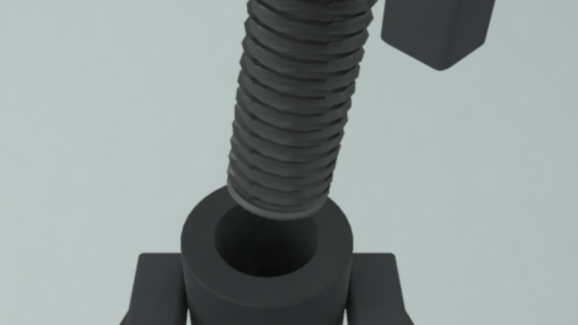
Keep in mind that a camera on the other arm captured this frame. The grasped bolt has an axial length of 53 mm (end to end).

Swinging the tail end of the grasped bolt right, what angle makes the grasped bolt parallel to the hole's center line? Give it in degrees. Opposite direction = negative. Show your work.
Tip at (277, 188)
20 mm back along its center line: (298, 71)
If it were straight, that would be at (278, 79)
The difference has a component of 20.0 px right
At about 7.6 px/mm, that's 20.0 / 7.6 = 2.6 mm
Its tail end leans asin(2.6 / 20) = 7° that way, so its tip points left
=> -7
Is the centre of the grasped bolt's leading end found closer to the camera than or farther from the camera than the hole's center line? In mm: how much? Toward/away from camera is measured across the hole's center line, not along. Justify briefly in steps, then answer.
Tip at (277, 188), hole at (266, 235)
Gap along the axis ≈ 9.2 mm
Pushed straight in, it lands at (276, 228)
Its miss has a component of 7.1 px farther from the camera
Scale that way ≈ 4.69 px/mm
Offset = 7.1 / 4.69 = 1.5 mm
=> 1.5 mm farther
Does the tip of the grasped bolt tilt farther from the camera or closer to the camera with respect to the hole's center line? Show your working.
If it were straight, the grasped bolt would be seen about 45° from end-on
It's seen about 52° from end-on
Its tail end leans 52 - 45 = 7° farther from the camera, so its tip points closer to the camera
=> Closer
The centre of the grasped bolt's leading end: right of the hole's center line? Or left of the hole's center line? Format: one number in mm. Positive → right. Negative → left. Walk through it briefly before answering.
Tip at (277, 188), hole at (266, 235)
Gap along the axis ≈ 9.2 mm
Pushed straight in, it lands at (276, 228)
Its miss has a component of 9.6 px right
Scale that way ≈ 6.28 px/mm
Offset = 9.6 / 6.28 = 1.5 mm
=> 1.5
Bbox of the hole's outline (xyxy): [214, 198, 319, 277]
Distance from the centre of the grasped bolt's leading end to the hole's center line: 2.2 mm
